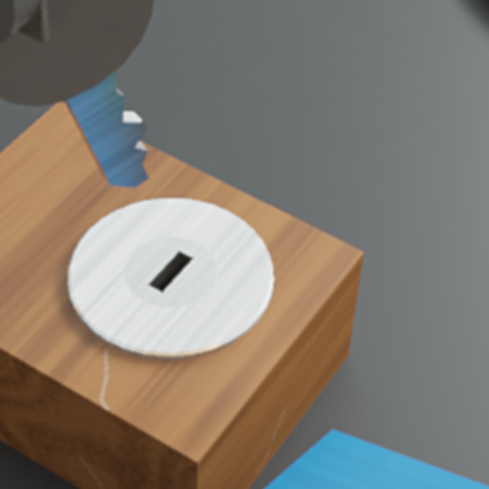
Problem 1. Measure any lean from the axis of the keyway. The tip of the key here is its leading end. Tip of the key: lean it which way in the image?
Left
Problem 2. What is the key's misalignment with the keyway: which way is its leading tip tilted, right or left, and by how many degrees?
Right, 16 degrees
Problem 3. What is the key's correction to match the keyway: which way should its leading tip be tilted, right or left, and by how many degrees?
Left, 16 degrees
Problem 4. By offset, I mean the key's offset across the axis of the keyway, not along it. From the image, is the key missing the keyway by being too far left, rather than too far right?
Yes
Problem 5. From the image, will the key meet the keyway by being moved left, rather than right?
No
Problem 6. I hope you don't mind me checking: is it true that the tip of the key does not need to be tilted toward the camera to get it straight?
No
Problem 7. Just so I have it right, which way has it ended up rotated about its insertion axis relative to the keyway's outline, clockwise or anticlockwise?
Clockwise
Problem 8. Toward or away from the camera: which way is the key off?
Toward the camera
